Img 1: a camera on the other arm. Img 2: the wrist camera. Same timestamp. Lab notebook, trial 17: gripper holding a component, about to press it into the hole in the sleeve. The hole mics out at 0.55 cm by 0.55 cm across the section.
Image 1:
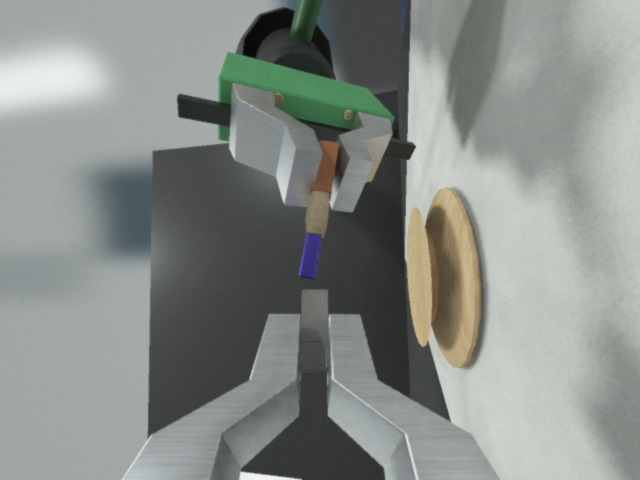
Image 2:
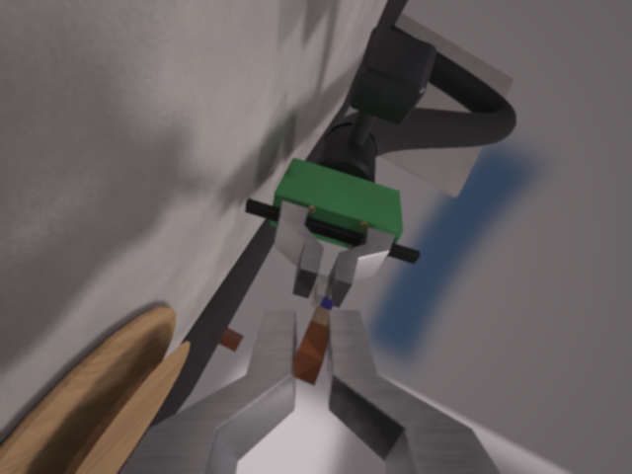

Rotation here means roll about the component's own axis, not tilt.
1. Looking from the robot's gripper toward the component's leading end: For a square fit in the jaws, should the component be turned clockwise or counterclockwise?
Counterclockwise
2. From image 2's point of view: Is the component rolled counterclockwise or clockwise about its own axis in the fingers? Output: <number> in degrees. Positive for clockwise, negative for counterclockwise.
+18
